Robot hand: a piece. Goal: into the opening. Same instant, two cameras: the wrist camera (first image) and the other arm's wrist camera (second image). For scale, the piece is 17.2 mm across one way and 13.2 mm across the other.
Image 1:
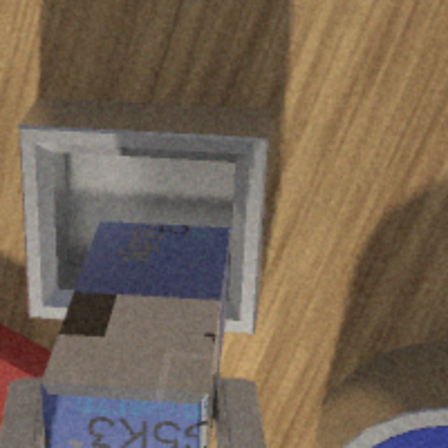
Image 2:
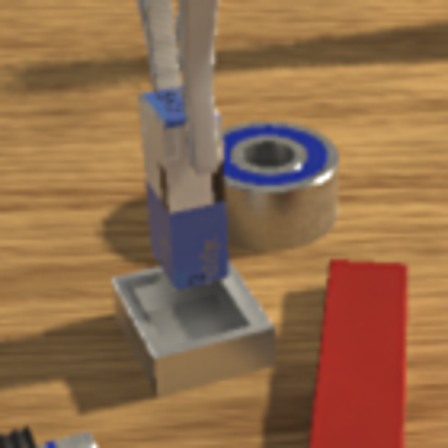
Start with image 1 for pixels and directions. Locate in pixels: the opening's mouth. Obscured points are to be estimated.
(140, 234)

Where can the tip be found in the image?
(164, 266)

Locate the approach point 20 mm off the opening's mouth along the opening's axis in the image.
(116, 300)

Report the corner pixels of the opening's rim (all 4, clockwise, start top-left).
(49, 157), (233, 167), (227, 307), (54, 295)

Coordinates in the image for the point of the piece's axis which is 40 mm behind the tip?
(126, 431)

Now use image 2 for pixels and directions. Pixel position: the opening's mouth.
(191, 301)

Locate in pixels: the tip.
(190, 267)

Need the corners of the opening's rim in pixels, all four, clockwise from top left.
(132, 282), (214, 263), (251, 320), (166, 342)

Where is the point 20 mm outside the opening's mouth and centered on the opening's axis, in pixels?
(187, 230)

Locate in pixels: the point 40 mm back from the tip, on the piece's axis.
(179, 114)

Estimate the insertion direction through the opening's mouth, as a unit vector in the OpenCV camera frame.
[-0.04, 0.78, 0.62]

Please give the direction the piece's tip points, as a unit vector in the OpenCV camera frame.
[-0.03, 0.80, 0.60]

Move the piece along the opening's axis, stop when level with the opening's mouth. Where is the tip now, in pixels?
(191, 289)

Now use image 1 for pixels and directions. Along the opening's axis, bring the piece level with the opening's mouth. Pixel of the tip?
(170, 246)

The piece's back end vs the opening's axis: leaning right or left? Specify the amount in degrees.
Right, 2°

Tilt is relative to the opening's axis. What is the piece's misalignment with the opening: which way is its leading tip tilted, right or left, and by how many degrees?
Left, 2 degrees

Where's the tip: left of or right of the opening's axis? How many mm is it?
Right, 5 mm

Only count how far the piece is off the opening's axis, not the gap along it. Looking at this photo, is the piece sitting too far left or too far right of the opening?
It's sitting too far right.

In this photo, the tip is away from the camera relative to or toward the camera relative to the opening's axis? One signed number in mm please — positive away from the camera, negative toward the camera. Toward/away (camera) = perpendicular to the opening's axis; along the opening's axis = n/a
0

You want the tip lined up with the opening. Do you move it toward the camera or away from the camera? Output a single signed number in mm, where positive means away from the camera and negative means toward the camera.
0

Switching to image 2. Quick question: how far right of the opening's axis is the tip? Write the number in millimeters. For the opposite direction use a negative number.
0

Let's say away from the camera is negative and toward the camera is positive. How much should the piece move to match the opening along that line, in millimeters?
+5 mm

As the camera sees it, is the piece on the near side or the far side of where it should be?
the far side

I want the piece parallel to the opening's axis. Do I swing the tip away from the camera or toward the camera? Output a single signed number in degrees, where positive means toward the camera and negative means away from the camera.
-2

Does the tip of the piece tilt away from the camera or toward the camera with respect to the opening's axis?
Toward
